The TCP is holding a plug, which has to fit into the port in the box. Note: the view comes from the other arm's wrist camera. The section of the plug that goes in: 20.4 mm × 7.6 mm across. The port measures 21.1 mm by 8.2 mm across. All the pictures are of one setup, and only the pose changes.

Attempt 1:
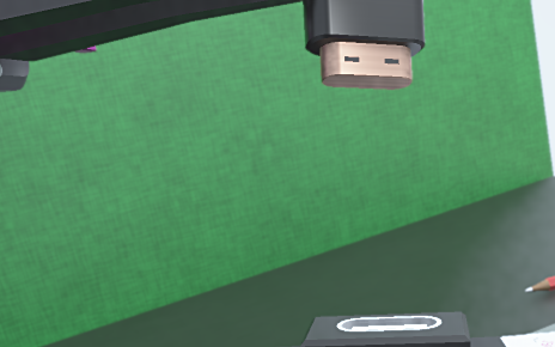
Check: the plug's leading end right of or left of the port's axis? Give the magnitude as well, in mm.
2.2 mm left
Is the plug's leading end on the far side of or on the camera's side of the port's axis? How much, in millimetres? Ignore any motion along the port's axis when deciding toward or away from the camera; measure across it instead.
13.9 mm to the far side
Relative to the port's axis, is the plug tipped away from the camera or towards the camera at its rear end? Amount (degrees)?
18° away
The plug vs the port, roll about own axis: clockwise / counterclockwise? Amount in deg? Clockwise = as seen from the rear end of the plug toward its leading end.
23° counterclockwise
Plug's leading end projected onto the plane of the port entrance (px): (378, 307)

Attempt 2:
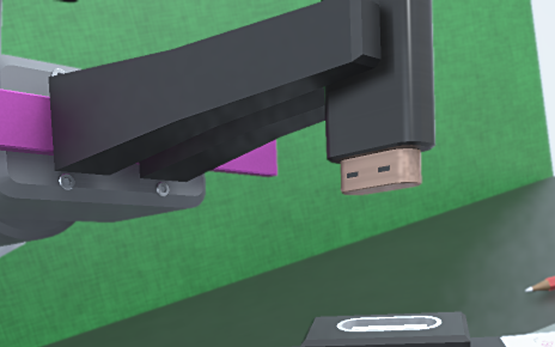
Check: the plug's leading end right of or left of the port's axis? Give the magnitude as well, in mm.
0.5 mm left
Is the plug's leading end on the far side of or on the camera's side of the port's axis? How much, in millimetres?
5.6 mm to the far side
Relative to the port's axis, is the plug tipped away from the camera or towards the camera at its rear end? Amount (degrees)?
14° away
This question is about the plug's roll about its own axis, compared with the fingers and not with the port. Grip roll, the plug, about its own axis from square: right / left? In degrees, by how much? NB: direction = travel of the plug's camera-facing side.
0°
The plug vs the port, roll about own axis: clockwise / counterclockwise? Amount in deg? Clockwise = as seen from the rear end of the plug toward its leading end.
38° clockwise
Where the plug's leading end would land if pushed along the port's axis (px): (386, 316)

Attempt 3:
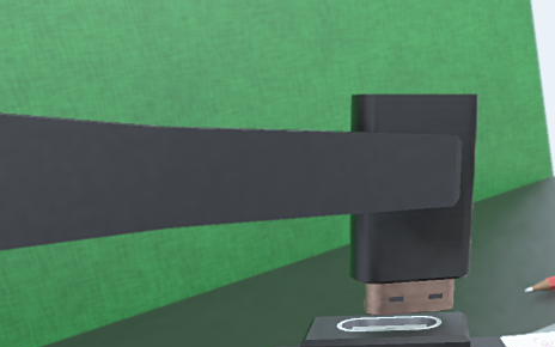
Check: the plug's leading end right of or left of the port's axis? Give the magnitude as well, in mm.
4.5 mm right
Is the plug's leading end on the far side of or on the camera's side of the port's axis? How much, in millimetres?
0.1 mm to the camera's side
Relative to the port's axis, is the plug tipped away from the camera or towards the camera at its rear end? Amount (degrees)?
2° away
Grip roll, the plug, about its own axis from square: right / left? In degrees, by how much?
6° right
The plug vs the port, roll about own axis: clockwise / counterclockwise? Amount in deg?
24° counterclockwise
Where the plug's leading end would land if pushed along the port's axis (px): (409, 322)

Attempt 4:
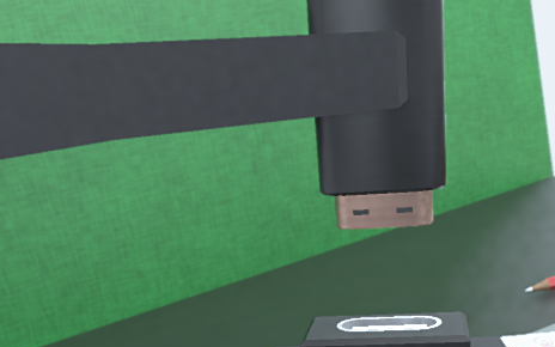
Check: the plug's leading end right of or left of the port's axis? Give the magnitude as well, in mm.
0.0 mm
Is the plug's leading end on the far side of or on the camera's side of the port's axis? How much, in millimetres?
0.0 mm
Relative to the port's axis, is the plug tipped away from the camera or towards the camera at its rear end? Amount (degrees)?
0°
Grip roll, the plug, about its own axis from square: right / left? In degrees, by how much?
0°
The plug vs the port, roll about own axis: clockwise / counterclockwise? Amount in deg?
0°
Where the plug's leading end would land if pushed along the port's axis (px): (388, 323)
